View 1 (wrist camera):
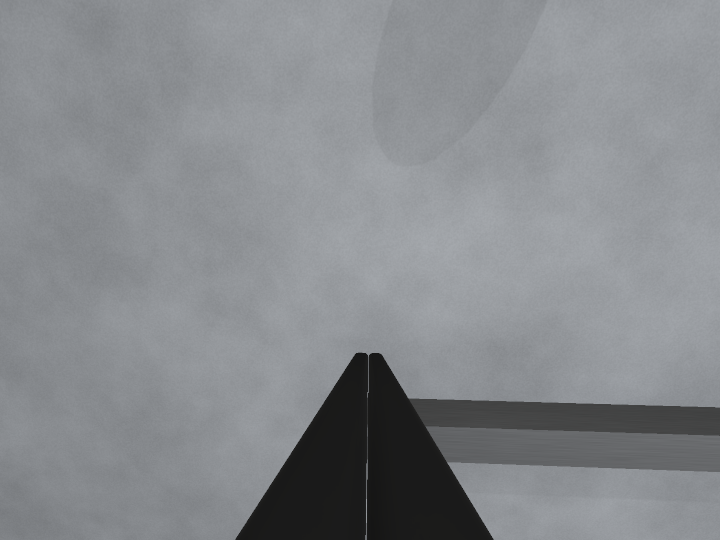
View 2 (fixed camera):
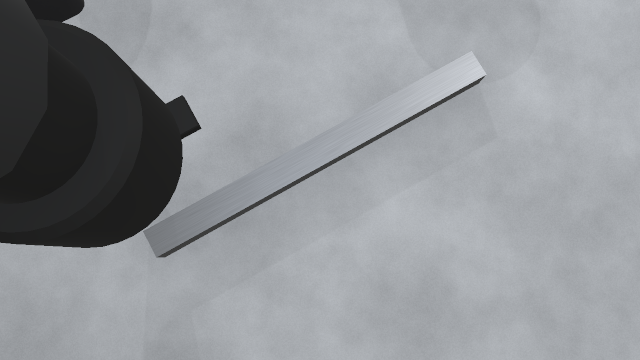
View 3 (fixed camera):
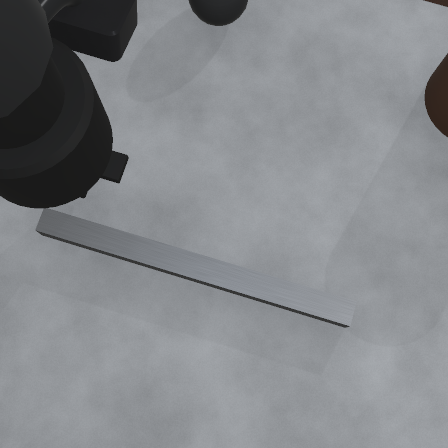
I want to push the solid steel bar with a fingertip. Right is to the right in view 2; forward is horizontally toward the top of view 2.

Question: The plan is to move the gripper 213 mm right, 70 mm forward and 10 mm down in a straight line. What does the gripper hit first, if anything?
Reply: The solid steel bar
